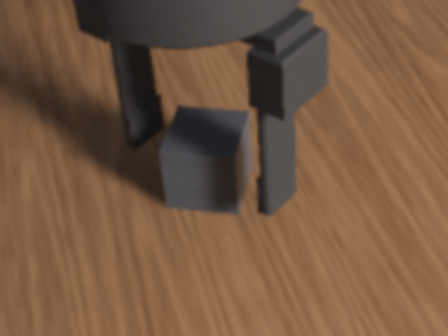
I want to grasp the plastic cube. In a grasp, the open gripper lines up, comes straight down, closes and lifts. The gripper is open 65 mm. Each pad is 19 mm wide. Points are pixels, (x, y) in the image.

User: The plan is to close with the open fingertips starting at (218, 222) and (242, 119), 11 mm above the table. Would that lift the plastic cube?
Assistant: Yes
